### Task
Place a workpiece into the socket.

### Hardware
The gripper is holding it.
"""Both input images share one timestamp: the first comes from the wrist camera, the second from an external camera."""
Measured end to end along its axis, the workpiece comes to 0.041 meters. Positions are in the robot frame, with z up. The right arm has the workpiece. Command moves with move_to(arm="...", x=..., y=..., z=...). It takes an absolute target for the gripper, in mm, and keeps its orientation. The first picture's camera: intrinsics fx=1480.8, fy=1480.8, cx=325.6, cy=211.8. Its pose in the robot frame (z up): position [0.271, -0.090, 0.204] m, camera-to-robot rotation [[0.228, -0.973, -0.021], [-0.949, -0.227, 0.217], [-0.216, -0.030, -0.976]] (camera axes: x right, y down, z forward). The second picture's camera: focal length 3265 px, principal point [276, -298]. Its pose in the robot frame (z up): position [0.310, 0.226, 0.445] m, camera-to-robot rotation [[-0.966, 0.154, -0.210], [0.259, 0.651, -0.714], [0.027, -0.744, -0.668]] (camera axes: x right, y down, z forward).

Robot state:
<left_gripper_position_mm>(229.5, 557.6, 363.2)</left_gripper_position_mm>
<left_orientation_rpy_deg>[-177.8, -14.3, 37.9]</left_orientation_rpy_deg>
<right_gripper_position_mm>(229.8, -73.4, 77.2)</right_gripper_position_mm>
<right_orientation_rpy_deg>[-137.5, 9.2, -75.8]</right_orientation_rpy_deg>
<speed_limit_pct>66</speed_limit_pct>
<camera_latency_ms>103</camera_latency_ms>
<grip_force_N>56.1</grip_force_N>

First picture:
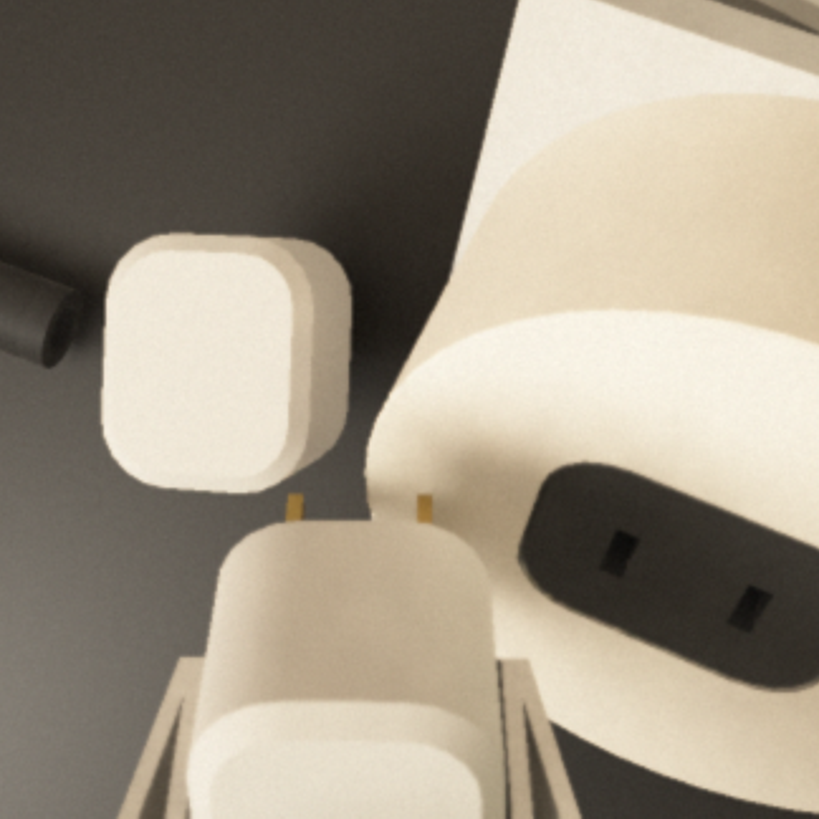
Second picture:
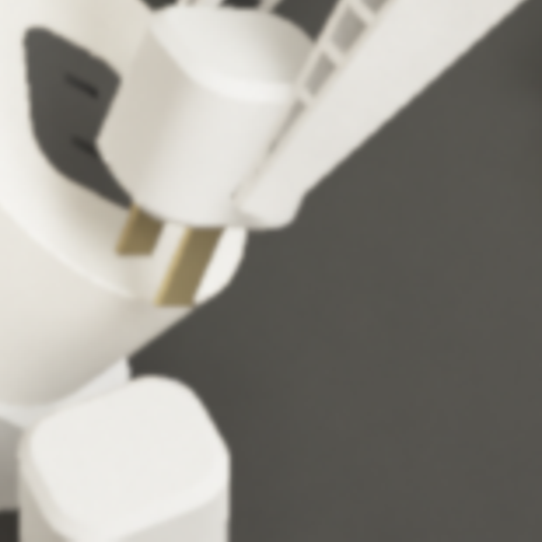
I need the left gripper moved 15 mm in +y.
move_to(arm="left", x=229.5, y=572.6, z=363.2)
